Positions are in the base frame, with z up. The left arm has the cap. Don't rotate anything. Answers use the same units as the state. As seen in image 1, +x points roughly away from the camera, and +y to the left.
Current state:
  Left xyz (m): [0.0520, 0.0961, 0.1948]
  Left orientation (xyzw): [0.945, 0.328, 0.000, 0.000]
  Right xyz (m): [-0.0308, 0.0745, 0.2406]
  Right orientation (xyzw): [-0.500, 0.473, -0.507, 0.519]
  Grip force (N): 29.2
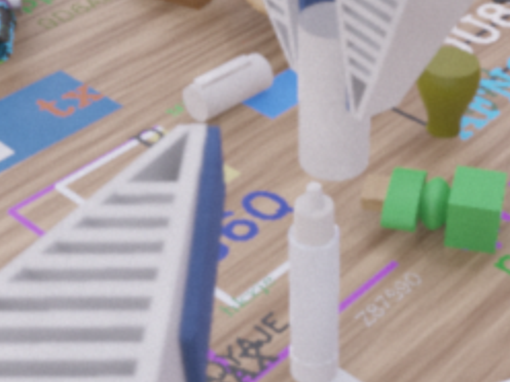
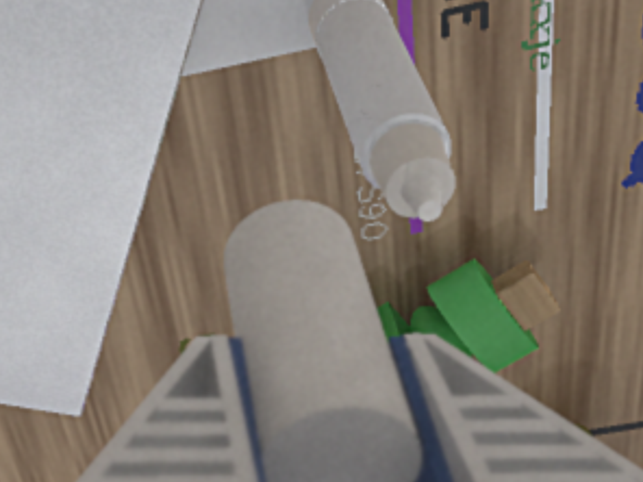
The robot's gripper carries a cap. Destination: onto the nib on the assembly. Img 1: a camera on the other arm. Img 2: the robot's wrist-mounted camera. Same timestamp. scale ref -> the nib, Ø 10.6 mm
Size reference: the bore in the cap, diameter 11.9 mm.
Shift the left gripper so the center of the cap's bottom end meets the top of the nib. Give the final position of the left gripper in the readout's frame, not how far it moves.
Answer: [0.0785, 0.1016, 0.1667]
